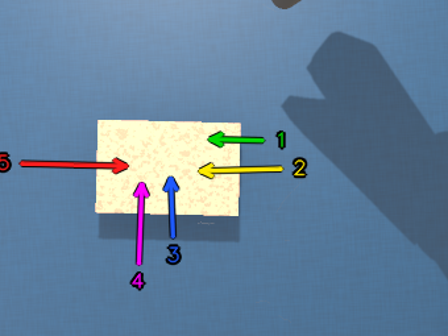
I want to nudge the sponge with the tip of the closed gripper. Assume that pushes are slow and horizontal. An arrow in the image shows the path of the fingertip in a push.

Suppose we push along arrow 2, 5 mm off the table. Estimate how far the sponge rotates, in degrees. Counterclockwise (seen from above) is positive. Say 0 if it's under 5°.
0
